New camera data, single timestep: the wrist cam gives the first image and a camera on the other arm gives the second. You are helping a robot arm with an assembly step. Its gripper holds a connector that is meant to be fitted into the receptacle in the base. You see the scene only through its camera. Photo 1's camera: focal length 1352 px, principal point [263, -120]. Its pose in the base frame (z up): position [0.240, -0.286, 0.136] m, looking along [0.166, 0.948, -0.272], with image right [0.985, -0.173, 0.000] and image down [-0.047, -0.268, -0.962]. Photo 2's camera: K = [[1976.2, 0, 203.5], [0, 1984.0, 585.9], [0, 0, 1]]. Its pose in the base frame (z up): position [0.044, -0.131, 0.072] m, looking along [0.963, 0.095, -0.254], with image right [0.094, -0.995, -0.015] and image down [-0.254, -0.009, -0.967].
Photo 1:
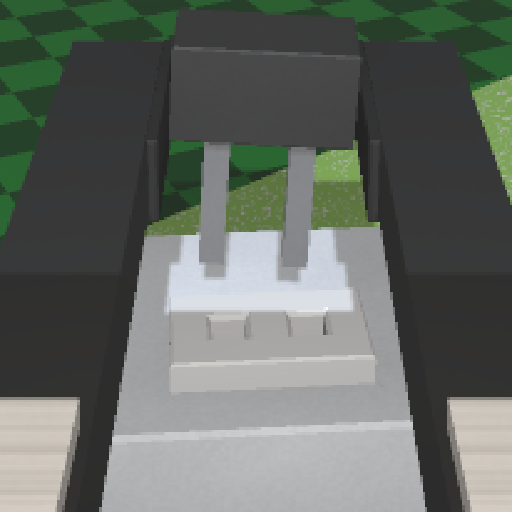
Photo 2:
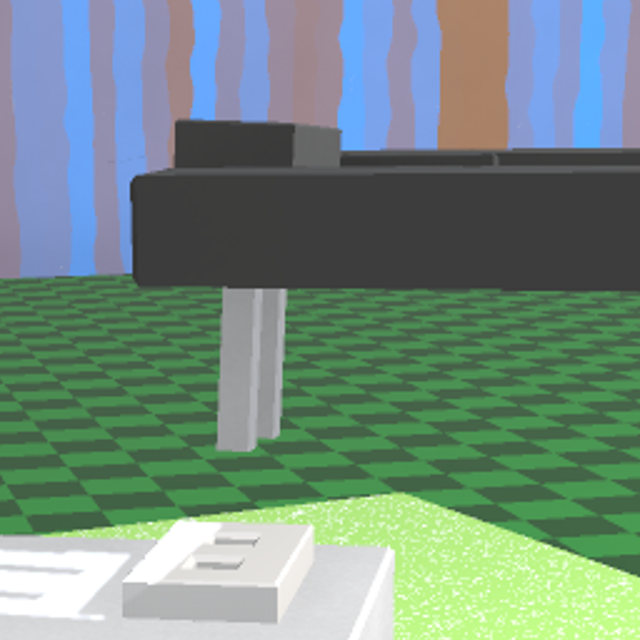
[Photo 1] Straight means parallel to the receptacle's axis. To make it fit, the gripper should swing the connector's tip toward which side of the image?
Right
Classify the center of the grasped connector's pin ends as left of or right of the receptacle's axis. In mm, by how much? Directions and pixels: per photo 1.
left, 2.3 mm
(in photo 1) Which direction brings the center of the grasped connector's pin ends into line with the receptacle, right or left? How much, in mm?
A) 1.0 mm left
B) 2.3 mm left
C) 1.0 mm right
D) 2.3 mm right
D
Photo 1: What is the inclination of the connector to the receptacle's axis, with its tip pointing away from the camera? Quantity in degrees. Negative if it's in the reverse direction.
2
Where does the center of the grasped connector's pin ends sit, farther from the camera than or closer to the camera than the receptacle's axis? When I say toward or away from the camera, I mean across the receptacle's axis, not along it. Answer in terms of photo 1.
closer
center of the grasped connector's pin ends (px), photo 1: [252, 258]
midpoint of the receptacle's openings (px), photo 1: [268, 324]
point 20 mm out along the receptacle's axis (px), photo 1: [268, 204]
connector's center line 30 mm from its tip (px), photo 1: [264, 69]
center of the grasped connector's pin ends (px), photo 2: [249, 442]
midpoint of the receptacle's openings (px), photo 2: [223, 549]
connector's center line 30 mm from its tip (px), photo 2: [260, 175]
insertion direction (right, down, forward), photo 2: [0.02, 0.97, 0.25]
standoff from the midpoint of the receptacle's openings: 13.5 mm
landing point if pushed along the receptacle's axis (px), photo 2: [250, 556]
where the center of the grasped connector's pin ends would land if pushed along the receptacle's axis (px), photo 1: [253, 339]
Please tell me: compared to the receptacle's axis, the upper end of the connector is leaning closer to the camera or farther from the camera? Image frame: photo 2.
farther
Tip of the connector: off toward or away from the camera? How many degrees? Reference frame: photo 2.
Toward, 3°
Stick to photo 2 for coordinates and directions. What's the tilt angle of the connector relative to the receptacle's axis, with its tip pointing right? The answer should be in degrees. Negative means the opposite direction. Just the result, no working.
-3
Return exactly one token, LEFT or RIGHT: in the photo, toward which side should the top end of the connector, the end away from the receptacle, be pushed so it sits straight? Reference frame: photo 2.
LEFT
